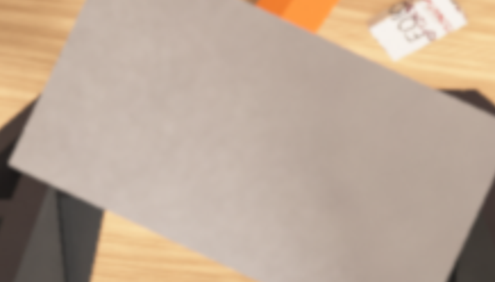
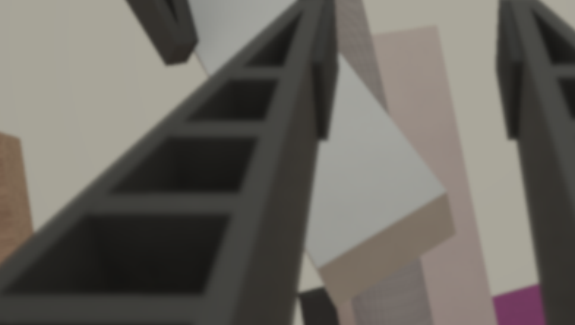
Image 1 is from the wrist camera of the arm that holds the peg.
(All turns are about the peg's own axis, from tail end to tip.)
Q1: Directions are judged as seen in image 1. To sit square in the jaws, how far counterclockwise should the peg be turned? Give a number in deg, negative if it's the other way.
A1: 25

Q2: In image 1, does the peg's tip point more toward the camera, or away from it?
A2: away

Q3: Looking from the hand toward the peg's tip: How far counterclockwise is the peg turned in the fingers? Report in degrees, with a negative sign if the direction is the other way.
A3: -25

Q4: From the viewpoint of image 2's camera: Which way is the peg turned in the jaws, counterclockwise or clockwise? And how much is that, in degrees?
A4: counterclockwise, 25 degrees

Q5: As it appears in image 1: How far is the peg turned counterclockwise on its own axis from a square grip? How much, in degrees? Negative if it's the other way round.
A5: -25
